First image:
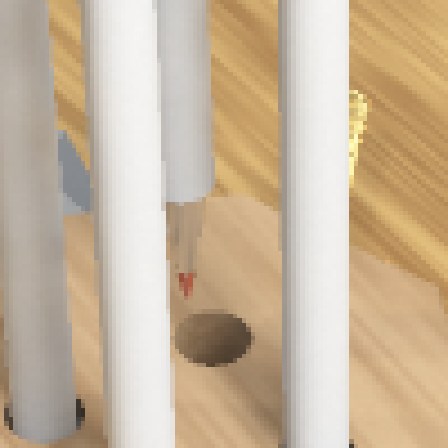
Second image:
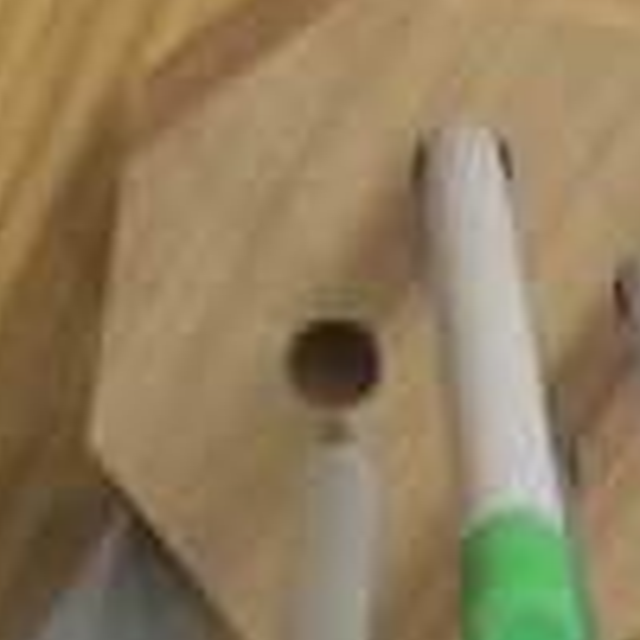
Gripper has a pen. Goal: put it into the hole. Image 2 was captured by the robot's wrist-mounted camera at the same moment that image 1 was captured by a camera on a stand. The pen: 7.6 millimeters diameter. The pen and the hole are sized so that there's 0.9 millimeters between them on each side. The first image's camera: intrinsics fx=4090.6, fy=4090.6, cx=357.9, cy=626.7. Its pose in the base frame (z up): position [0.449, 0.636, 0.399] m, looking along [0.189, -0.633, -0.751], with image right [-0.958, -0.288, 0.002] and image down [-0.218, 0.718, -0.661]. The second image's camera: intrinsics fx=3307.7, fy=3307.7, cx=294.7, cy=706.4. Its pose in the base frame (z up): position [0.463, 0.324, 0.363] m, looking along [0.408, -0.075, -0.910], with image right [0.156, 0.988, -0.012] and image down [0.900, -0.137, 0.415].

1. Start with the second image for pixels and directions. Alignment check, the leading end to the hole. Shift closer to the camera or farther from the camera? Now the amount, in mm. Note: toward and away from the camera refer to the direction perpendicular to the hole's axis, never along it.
3.0 mm closer

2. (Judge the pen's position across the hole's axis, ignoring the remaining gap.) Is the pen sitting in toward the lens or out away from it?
out

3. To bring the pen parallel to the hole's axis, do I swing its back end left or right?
right

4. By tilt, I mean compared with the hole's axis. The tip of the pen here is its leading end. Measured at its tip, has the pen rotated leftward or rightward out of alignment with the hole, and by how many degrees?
Rightward, 2°
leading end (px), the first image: (187, 296)
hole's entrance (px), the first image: (212, 338)
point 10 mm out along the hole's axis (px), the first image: (210, 277)
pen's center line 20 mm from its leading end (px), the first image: (181, 166)
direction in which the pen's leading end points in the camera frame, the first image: [0.00, 0.69, 0.73]
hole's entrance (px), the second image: (333, 364)
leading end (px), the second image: (338, 414)
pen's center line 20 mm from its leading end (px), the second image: (332, 492)
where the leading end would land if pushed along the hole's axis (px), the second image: (338, 393)
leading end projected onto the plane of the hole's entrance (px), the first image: (188, 333)

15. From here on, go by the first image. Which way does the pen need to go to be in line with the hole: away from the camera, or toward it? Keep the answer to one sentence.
It needs to go toward the camera.
